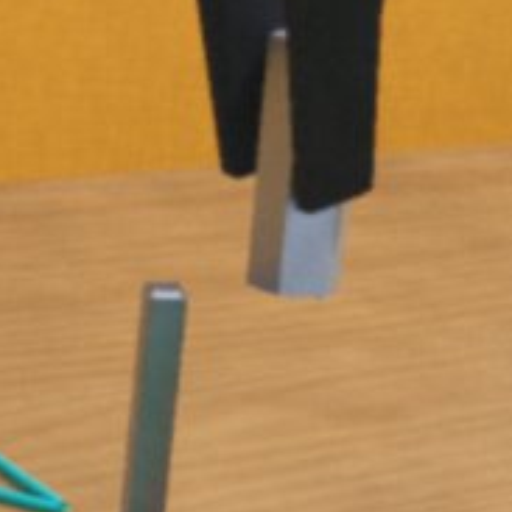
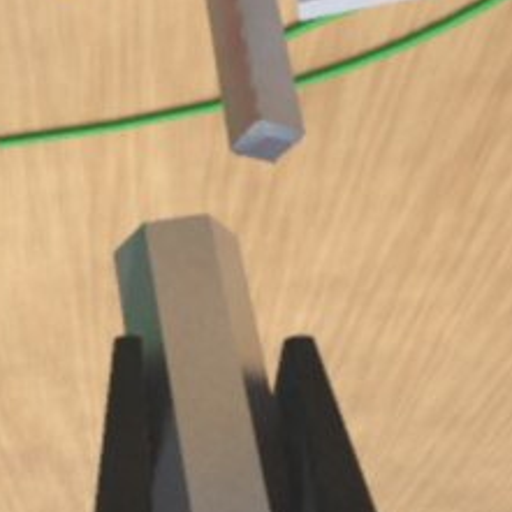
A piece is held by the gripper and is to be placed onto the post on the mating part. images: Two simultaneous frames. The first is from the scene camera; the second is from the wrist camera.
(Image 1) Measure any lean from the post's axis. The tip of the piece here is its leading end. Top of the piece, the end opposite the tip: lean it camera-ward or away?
Camera-ward
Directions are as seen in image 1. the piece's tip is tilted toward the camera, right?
yes
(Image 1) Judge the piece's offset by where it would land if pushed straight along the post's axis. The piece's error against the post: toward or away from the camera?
Away
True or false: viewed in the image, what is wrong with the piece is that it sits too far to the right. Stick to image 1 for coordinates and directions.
True
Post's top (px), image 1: (165, 286)
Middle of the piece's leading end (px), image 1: (292, 288)
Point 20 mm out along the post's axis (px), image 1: (178, 165)
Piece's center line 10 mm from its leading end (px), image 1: (298, 228)
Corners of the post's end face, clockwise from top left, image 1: (146, 280), (178, 282), (185, 291), (153, 290)
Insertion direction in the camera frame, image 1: [-0.14, 0.94, 0.30]
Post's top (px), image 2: (268, 149)
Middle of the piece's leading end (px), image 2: (174, 242)
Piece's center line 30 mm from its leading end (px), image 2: (217, 481)
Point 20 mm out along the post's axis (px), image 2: (298, 312)
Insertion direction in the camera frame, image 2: [-0.05, -0.83, 0.55]
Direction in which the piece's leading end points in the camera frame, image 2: [-0.11, -0.84, 0.53]
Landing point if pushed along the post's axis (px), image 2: (174, 238)
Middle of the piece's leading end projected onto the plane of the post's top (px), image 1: (292, 292)
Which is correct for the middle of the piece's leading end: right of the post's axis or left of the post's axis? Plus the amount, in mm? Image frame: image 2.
Left, 12.4 mm
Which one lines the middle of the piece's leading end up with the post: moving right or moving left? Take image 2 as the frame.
Right
